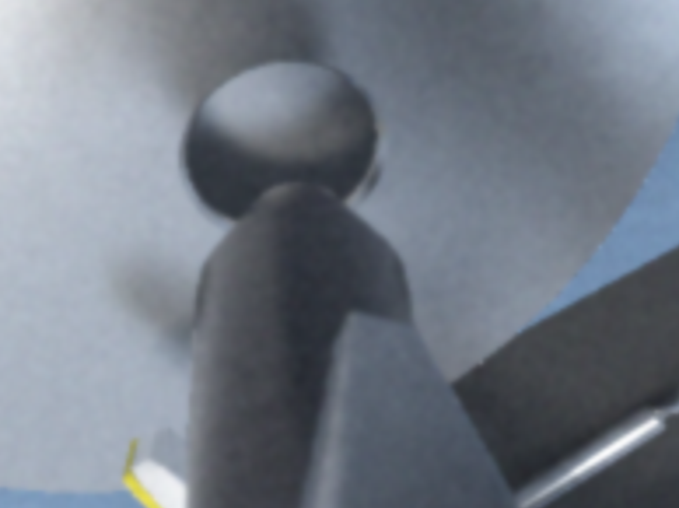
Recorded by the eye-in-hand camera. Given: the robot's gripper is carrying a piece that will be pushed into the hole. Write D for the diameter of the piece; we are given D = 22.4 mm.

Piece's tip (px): (298, 228)
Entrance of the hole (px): (283, 156)
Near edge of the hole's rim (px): (261, 70)
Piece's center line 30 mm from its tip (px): (308, 404)
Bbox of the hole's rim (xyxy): [185, 66, 380, 237]
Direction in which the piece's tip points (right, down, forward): [-0.01, -0.65, 0.76]
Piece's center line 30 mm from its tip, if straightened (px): (345, 411)
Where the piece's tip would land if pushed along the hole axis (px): (283, 169)

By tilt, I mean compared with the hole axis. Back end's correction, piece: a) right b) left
a

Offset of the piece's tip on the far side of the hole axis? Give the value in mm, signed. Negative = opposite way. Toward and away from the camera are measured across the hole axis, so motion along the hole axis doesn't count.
1.8

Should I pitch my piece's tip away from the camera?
No.

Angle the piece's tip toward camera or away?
toward
